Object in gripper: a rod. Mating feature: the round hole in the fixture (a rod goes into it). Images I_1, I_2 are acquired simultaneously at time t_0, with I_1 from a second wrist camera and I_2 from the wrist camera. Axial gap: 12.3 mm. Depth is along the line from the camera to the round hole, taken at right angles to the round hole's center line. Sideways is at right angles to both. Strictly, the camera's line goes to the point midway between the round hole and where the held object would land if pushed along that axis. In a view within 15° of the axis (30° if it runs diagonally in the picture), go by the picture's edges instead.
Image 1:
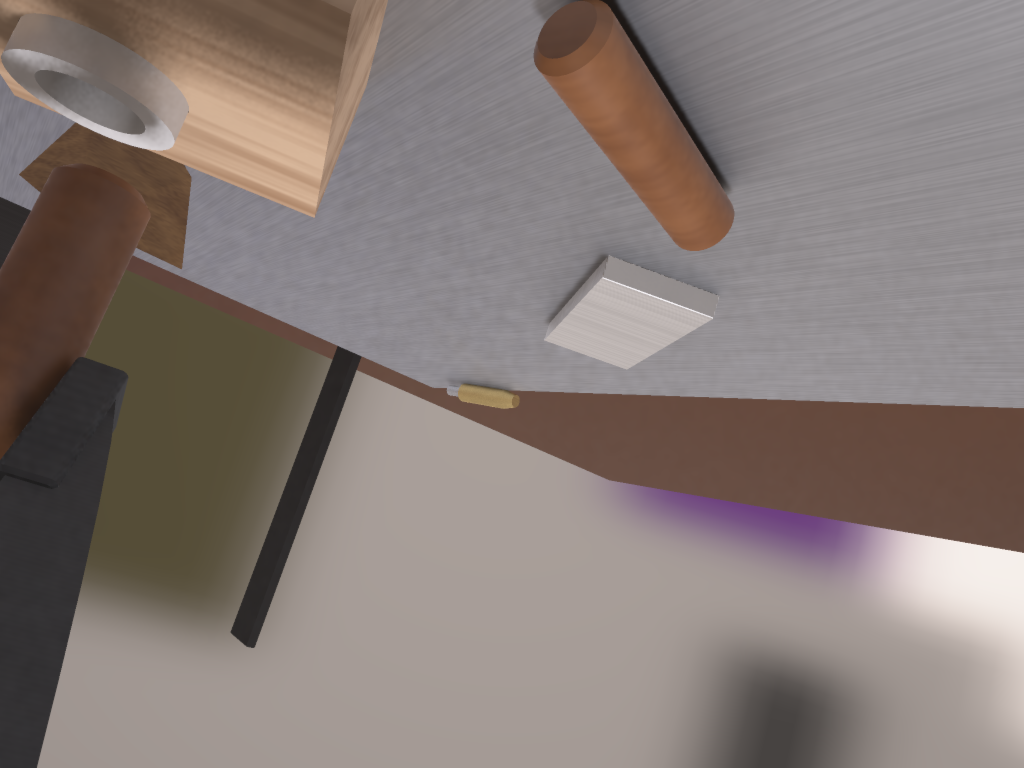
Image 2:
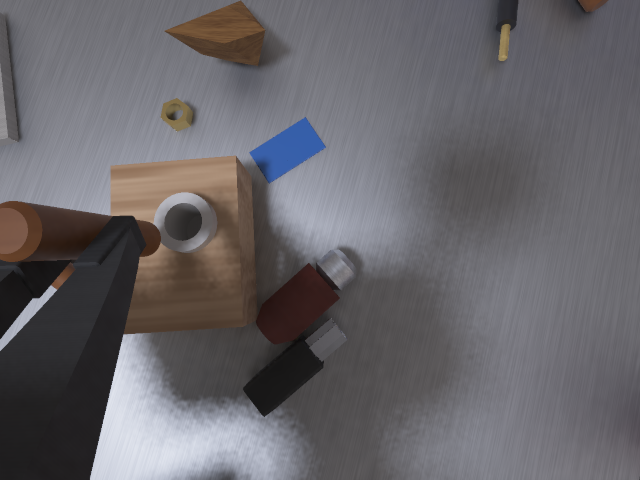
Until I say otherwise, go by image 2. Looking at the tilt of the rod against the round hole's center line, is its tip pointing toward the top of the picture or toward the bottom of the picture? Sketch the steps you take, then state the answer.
Tip at (145, 239)
50 mm back along its center line: (27, 232)
If it were straight, that would be at (27, 209)
The difference has a component of 21.1 px toward the bottom of the picture
At about 4.68 px/mm, that's 21.1 / 4.68 = 4.5 mm
Its back end leans asin(4.5 / 50) = 5° that way, so its tip points toward the top of the picture
Answer: up
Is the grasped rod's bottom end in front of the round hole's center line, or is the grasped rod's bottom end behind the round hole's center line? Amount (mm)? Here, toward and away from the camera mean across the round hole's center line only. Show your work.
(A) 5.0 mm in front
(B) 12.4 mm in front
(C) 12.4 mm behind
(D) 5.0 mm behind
Image 2: tip at (145, 239), round hole at (183, 221)
Image 1: tip at (107, 184), round hole at (91, 104)
Let g be the gap along the axis, d the offset away from image 2's camera, and s the offset downward in image 2
s ≈ 10.5 mm
In image 2 it looks 8.9 mm out along the axis: 0.42 g + 0.9 d - 0.08 s = 8.9
In image 1 it looks 8.6 mm out along the axis: 0.95 g + 0.02 d - 0.31 s = 8.6
Solving: g = 12.4 mm, d = 5.0 mm
Answer: D
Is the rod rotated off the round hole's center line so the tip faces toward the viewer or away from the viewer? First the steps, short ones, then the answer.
Tip at (145, 239)
50 mm back along its center line: (27, 232)
If it were straight, that would be at (27, 209)
The difference has a component of 8.1 px toward the viewer
At about 4.3 px/mm, that's 8.1 / 4.3 = 1.9 mm
Its back end leans asin(1.9 / 50) = 2° that way, so its tip points away from the viewer
Answer: away
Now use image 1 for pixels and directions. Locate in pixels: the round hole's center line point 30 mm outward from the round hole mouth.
(2, 293)
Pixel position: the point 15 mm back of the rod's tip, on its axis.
(58, 283)
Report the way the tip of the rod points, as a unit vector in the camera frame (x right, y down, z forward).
[0.27, -0.92, 0.29]
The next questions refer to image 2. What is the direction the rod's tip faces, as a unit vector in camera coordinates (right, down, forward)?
[0.03, 0.03, 1.00]
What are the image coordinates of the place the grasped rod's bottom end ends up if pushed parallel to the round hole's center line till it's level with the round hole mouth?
(161, 243)
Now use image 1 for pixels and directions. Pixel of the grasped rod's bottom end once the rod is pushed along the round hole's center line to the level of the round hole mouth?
(143, 105)
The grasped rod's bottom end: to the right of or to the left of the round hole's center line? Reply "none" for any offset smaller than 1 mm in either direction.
right
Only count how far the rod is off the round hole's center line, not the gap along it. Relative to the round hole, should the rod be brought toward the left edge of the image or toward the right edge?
It should be brought toward the left edge.
